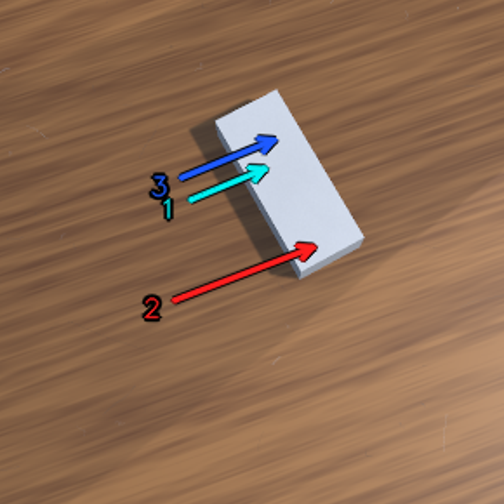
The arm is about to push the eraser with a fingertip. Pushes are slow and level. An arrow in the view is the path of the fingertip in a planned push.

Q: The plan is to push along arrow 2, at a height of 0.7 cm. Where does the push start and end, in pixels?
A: From [174, 300] to [313, 247]

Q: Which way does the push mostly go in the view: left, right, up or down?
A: right

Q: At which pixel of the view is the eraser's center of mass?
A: [288, 184]

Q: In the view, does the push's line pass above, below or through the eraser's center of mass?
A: Below it

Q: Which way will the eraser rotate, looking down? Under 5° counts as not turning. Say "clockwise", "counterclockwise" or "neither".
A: counterclockwise
